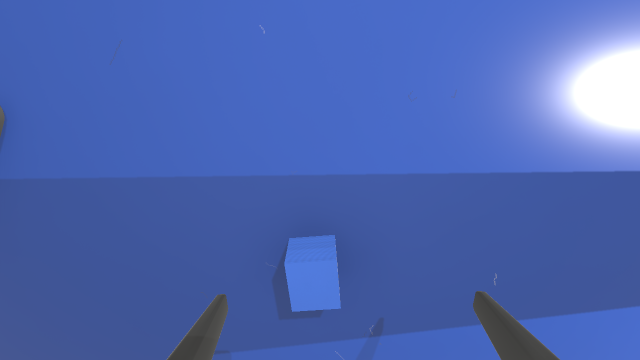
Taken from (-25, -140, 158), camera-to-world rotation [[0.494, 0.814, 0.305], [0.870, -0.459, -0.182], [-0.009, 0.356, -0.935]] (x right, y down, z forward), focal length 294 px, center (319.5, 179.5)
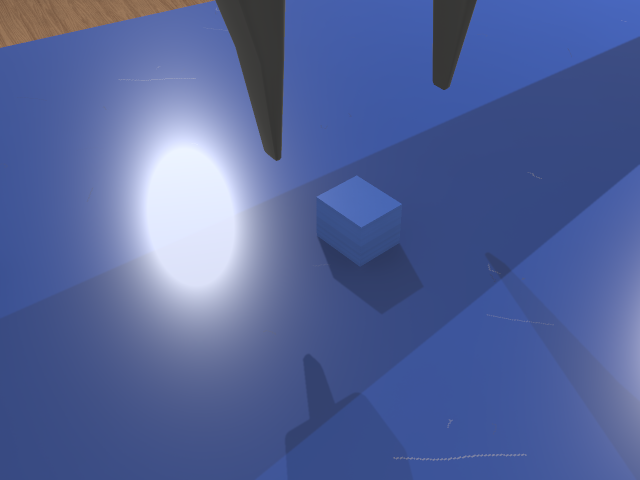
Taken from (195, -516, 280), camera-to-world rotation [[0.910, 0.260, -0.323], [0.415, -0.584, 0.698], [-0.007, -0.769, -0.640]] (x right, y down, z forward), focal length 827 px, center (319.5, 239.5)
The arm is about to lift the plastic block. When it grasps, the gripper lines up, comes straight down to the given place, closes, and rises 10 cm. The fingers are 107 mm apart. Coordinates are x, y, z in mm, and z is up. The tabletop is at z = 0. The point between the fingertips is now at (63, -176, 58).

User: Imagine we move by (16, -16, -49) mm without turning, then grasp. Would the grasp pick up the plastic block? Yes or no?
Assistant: Yes
